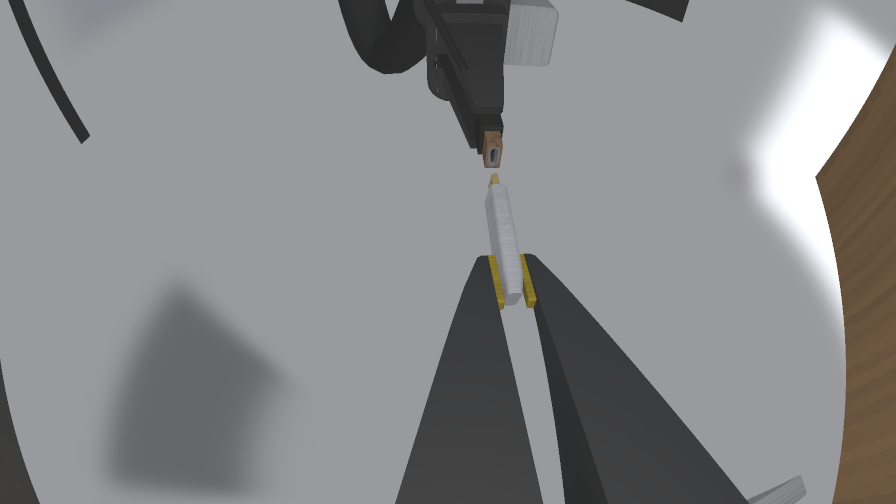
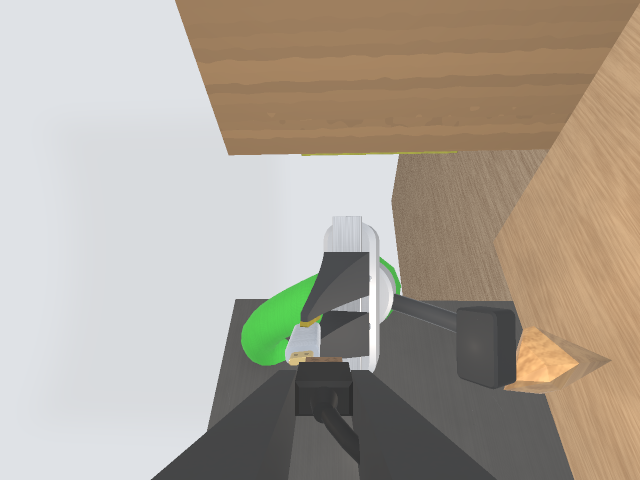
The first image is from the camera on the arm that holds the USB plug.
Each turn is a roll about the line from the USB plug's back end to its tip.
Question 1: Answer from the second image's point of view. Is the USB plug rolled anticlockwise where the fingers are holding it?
yes
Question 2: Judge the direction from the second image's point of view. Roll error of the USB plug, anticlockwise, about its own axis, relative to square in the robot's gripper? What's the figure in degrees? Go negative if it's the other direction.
6
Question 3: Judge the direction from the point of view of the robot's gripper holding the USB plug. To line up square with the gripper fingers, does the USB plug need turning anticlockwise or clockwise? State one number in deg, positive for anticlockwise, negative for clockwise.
6
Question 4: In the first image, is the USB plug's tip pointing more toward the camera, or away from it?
away
